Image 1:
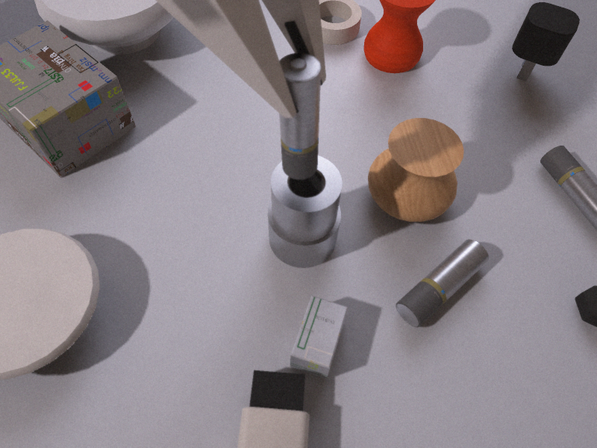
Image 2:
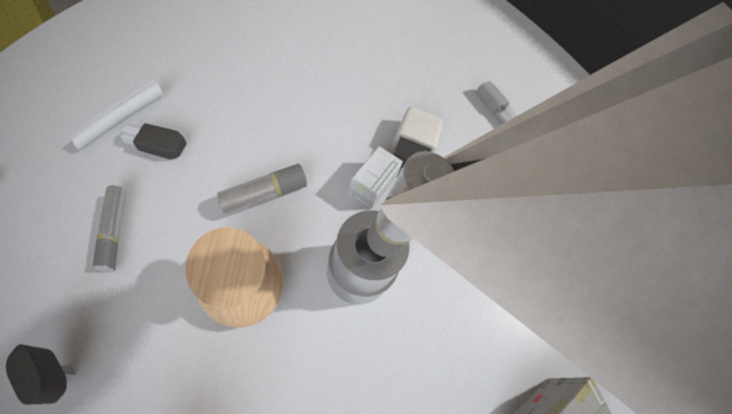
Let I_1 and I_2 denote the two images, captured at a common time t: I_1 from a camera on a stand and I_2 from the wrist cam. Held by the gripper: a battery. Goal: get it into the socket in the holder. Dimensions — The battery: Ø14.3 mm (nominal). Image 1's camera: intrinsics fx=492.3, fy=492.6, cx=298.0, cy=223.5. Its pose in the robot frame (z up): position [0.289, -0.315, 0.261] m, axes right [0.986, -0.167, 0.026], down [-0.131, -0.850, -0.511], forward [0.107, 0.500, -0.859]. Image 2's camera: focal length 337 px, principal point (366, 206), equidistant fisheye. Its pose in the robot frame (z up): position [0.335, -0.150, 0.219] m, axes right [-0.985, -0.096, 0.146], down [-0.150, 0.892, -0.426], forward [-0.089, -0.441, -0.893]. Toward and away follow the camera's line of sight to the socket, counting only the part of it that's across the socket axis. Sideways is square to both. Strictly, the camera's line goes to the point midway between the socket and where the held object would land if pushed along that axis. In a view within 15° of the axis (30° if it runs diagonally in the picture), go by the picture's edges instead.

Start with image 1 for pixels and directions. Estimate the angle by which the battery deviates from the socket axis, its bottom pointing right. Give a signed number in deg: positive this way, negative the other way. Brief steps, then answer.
Bottom at (300, 166)
50 mm back along its center line: (298, 66)
If it were straight, that would be at (304, 69)
The difference has a component of 5.9 px left
At about 3.15 px/mm, that's 5.9 / 3.15 = 1.9 mm
Its upper end leans asin(1.9 / 50) = 2° that way, so its bottom points right
Answer: 2

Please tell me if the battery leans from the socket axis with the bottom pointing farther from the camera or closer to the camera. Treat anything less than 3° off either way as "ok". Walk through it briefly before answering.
If it were straight, the battery would be seen about 37° from end-on
It's seen about 39° from end-on
Its upper end leans 39 - 37 = 2° farther from the camera, so its bottom points closer to the camera
Answer: ok

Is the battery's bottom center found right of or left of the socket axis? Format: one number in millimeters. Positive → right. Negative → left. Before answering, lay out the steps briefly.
Bottom at (300, 166), socket at (306, 181)
Gap along the axis ≈ 10.2 mm
Pushed straight in, it lands at (299, 180)
Its miss has a component of 7.3 px left
Scale that way ≈ 2.37 px/mm
Offset = 7.3 / 2.37 = 3.1 mm
Answer: -3.1
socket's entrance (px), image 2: (373, 244)
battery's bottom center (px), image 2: (385, 238)
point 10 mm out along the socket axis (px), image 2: (378, 235)
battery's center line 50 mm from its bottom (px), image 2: (431, 175)
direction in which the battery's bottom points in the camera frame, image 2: [-0.17, 0.39, 0.90]
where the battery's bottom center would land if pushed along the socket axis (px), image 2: (380, 247)
